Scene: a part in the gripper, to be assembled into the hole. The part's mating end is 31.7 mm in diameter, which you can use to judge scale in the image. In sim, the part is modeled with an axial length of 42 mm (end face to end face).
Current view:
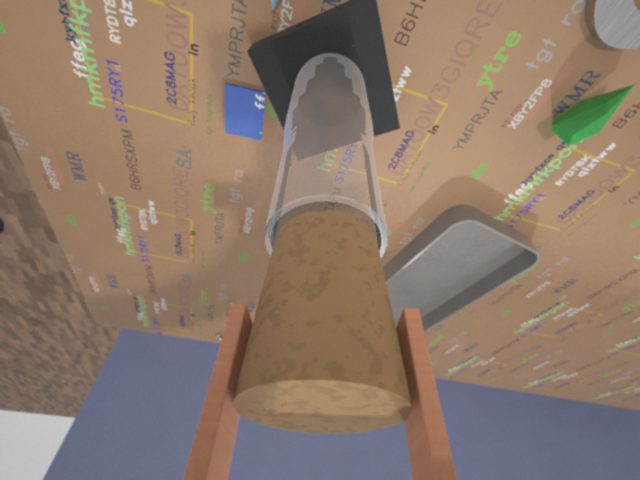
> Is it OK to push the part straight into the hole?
Yes. It's lined up and straight, so slide it straight in.
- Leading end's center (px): (325, 249)
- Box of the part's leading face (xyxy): [275, 210, 377, 279]
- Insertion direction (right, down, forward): [0.03, -0.71, 0.70]
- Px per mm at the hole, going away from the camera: 2.4
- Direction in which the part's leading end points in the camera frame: [0.03, -0.72, 0.70]
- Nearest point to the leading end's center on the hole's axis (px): (325, 248)
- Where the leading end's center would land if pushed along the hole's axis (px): (326, 245)
